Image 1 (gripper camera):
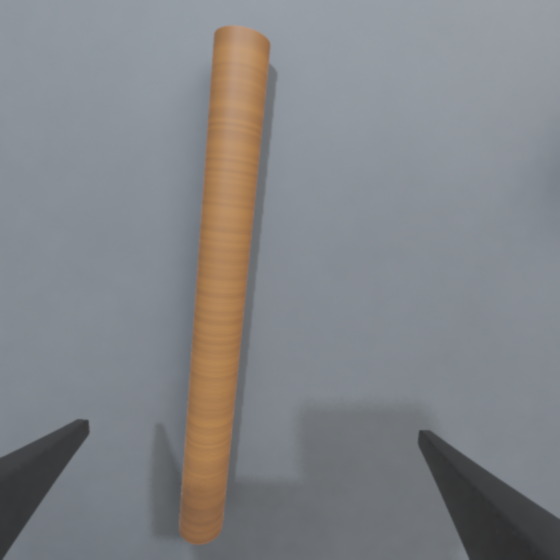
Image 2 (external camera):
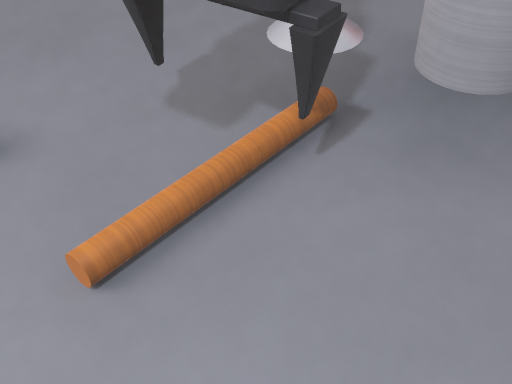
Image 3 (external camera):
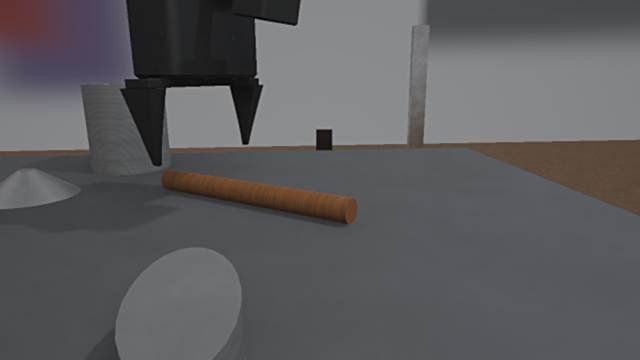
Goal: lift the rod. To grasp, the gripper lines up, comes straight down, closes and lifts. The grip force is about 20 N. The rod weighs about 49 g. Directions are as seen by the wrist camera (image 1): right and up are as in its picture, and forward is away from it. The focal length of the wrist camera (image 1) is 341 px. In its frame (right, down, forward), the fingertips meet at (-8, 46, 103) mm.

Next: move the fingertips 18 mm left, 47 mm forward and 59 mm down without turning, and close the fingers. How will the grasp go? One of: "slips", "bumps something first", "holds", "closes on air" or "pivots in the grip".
holds

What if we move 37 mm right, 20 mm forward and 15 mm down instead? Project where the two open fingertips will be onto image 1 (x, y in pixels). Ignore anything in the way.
(221, 445) and (499, 454)

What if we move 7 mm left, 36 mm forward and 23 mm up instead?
(121, 332) and (365, 339)

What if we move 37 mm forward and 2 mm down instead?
(139, 393) and (381, 400)

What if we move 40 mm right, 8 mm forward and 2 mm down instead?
(224, 420) and (530, 430)

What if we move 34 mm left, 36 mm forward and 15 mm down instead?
(55, 425) and (298, 433)
